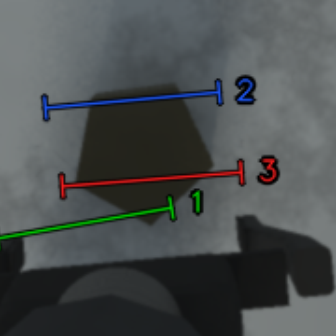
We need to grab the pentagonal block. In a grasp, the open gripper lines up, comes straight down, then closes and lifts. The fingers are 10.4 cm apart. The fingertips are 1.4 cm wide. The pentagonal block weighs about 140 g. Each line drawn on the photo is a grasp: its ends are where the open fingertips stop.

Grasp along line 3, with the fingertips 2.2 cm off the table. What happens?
It's held firmly, and lifts cleanly.
